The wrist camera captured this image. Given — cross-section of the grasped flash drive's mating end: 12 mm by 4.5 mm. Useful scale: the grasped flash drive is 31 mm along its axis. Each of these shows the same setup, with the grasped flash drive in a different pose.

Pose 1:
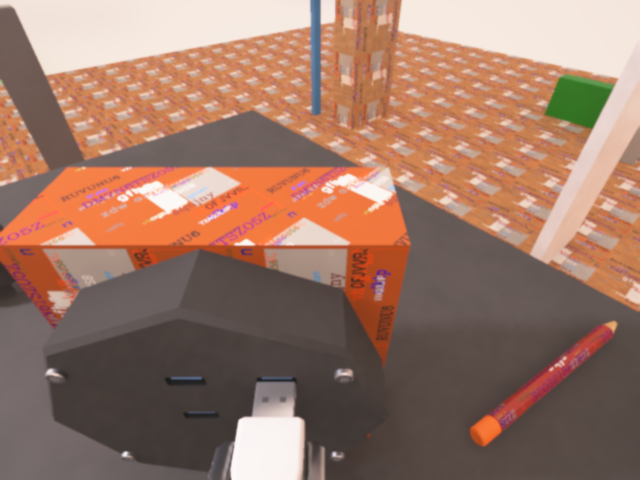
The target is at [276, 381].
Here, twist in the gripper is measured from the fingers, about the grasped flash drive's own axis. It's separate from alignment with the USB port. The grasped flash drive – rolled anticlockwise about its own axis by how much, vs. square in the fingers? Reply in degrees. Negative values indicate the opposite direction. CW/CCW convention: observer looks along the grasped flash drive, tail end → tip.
0

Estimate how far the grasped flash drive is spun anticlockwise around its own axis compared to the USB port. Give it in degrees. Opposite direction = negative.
0

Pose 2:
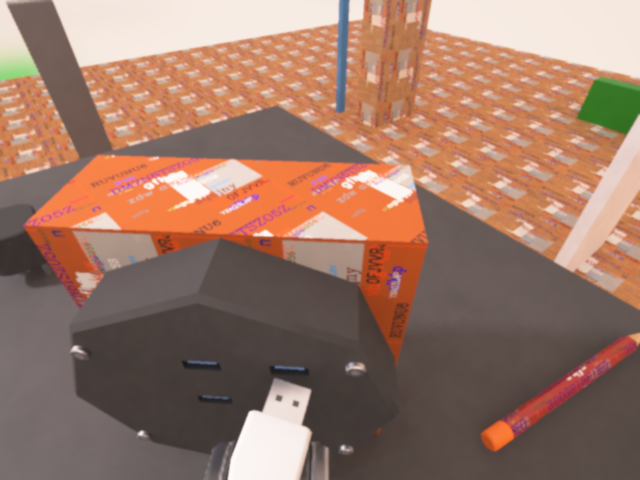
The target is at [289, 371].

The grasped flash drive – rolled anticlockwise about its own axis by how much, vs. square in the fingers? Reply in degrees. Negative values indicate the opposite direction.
-9

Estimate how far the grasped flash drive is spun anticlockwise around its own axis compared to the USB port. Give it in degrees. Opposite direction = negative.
-9

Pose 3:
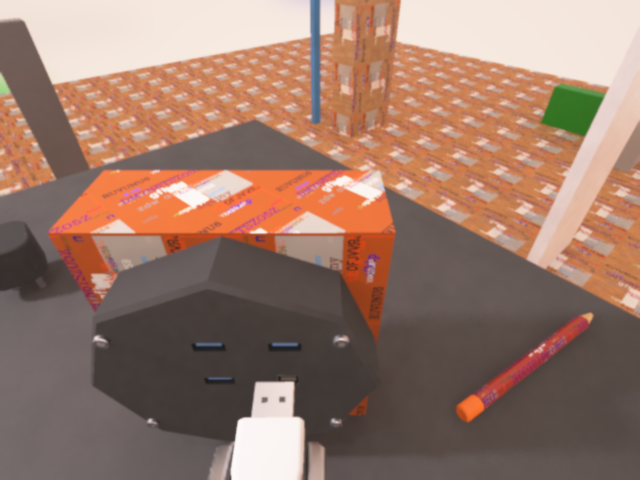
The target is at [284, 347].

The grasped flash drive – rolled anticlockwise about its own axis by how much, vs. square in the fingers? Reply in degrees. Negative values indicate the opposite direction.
0

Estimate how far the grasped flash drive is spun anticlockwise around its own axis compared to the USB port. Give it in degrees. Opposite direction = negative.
0

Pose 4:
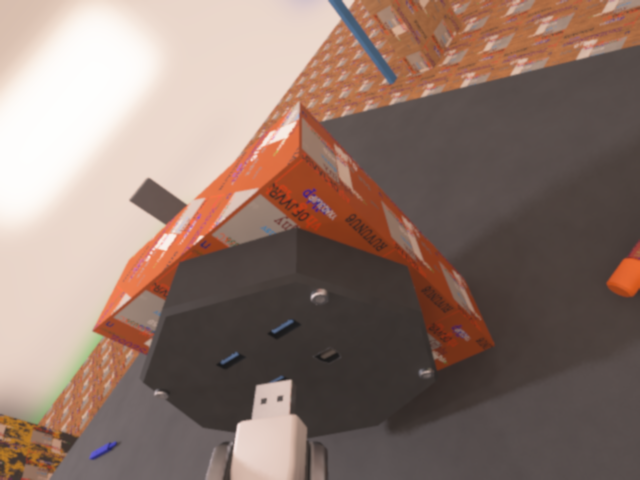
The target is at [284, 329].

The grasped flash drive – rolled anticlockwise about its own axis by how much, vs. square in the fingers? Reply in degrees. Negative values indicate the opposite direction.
18

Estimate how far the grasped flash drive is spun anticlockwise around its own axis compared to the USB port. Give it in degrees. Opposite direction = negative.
-24

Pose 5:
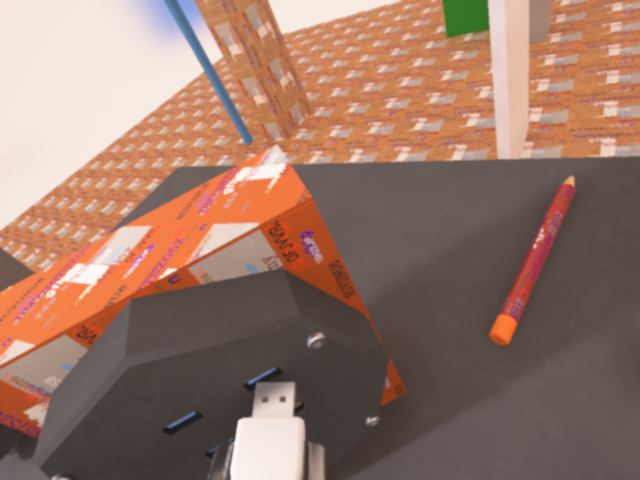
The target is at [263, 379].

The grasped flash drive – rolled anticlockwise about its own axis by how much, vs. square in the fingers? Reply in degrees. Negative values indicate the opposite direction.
2

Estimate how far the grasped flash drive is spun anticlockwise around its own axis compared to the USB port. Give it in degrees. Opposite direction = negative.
-19

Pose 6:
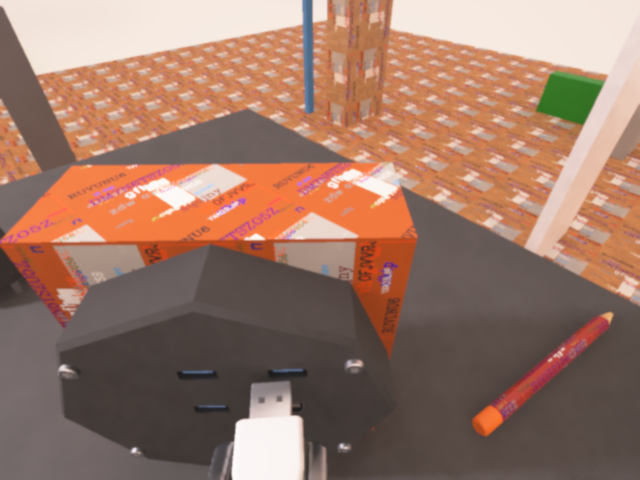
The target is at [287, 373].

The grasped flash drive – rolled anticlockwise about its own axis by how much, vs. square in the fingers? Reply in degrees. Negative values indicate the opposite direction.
0

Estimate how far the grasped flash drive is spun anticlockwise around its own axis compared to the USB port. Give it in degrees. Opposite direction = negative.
0

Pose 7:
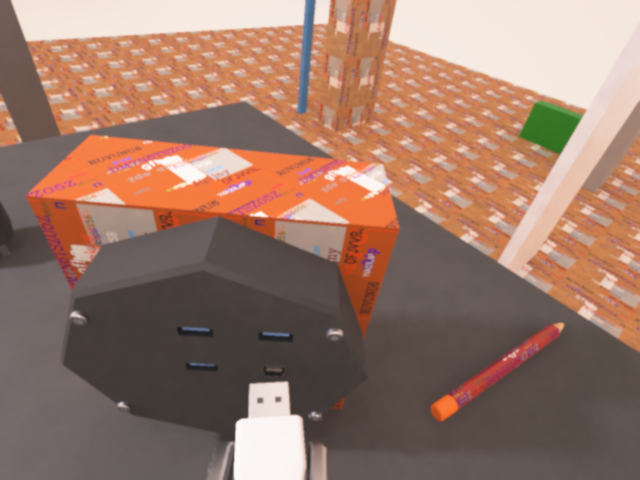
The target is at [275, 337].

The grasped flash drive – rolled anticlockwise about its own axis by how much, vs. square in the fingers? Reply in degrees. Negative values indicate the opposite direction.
-7

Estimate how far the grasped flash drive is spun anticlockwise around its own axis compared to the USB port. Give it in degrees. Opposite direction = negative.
0

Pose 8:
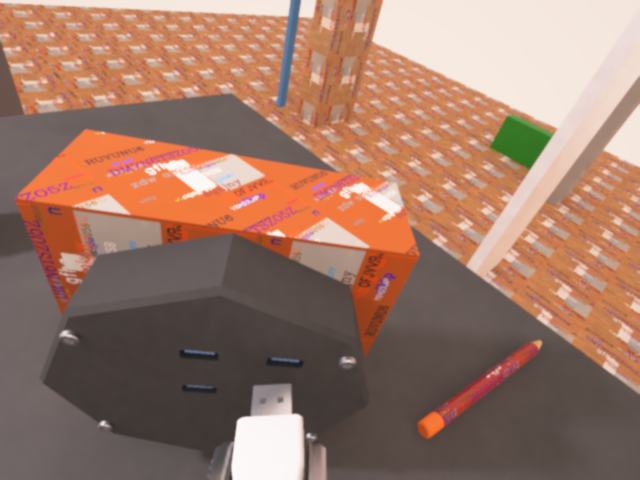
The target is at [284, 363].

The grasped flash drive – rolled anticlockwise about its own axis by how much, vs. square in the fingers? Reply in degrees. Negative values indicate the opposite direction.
0

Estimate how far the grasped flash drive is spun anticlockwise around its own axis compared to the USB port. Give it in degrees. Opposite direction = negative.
12
